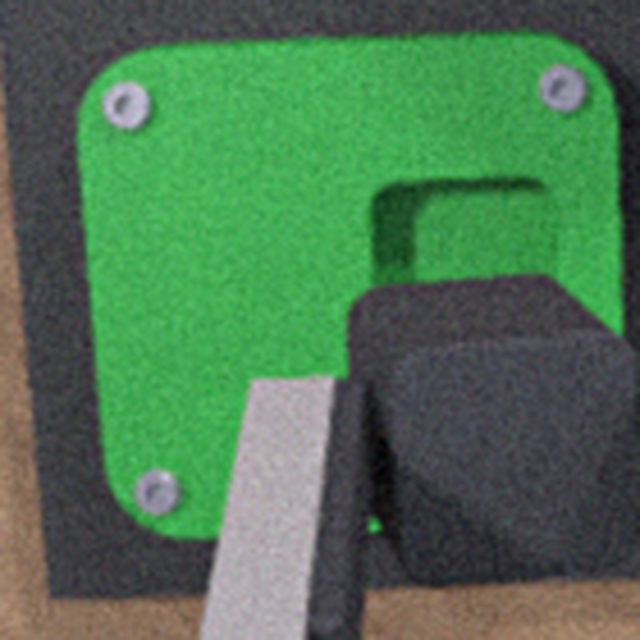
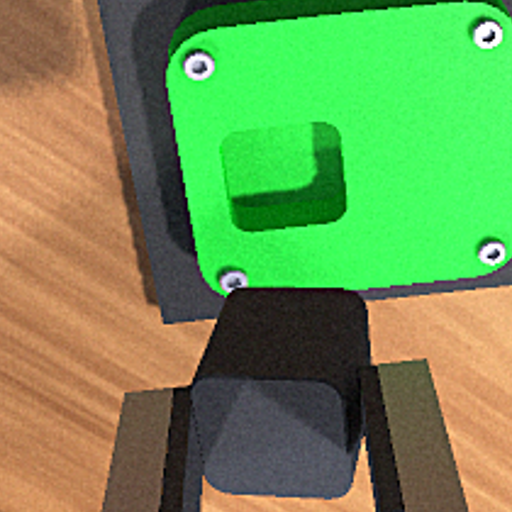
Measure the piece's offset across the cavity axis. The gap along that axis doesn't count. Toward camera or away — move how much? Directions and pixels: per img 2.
2 mm away from the camera.
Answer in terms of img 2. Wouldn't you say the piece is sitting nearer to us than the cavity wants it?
Yes
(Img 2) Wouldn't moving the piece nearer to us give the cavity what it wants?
No
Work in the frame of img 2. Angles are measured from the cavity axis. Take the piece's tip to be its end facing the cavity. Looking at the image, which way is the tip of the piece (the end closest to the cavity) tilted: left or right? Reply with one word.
right
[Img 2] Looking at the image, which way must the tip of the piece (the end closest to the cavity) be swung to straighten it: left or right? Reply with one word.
left
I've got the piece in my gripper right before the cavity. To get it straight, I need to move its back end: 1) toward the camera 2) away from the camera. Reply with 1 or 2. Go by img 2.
2
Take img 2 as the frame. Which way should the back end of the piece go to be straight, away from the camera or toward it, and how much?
Away from the camera, 4 degrees.
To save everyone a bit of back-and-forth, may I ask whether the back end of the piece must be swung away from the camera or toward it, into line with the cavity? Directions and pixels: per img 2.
Away
